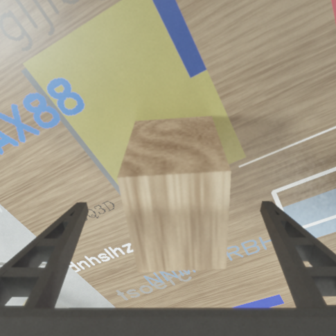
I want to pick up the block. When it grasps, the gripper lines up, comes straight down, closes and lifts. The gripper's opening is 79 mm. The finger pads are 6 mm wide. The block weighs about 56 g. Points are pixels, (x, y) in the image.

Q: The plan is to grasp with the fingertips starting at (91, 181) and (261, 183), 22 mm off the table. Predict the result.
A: It's held firmly, and lifts cleanly.
